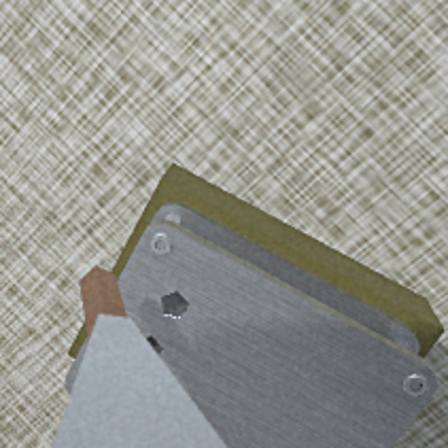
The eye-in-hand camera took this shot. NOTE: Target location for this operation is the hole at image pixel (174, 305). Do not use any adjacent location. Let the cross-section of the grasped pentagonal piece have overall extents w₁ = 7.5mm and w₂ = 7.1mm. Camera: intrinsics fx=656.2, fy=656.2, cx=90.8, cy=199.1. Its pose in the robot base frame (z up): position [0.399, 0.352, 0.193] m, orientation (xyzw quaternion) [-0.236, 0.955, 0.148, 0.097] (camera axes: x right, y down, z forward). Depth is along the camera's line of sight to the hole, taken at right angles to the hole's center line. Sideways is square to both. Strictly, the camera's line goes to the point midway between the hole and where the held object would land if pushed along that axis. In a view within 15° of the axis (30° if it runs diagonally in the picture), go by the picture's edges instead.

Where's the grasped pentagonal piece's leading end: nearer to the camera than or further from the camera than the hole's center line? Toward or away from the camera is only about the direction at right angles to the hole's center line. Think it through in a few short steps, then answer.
Tip at (98, 282), hole at (174, 305)
Gap along the axis ≈ 43.4 mm
Pushed straight in, it lands at (138, 225)
Its miss has a component of 55.5 px nearer to the camera
Scale that way ≈ 3.45 px/mm
Offset = 55.5 / 3.45 = 16.1 mm
Final answer: Nearer
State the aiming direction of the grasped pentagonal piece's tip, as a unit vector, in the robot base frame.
[0.32, 0.10, -0.94]
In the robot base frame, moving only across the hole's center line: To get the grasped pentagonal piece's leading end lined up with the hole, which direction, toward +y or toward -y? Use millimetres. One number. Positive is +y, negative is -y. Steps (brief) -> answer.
Move to the right ≈ 18.1 mm, along [-1.00, -0.05, 0.00]
Move further from the camera ≈ 16.1 mm, along [-0.05, 1.00, 0.00]
y: 18.1 × -0.05 + 16.1 × 1.0 = 15.2 mm
Final answer: 15.2
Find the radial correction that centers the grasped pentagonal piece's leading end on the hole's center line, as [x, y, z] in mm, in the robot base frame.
[-18.9, 15.1, 0.0]
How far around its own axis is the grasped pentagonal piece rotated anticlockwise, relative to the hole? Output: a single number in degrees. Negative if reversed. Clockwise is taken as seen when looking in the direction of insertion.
16
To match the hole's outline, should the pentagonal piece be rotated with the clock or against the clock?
with
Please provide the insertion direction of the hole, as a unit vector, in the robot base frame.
[0.00, 0.00, -1.00]
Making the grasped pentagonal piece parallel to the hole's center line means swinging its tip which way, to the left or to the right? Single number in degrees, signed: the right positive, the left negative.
19
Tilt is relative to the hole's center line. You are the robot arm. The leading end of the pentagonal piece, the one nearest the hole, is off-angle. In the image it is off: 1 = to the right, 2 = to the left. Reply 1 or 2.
2
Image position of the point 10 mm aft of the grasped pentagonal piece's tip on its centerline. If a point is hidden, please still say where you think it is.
(102, 304)
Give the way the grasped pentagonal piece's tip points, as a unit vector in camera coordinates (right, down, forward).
[-0.08, -0.30, 0.95]
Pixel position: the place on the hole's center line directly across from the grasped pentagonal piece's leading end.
(146, 385)
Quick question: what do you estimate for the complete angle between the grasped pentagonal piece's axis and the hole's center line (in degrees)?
20°
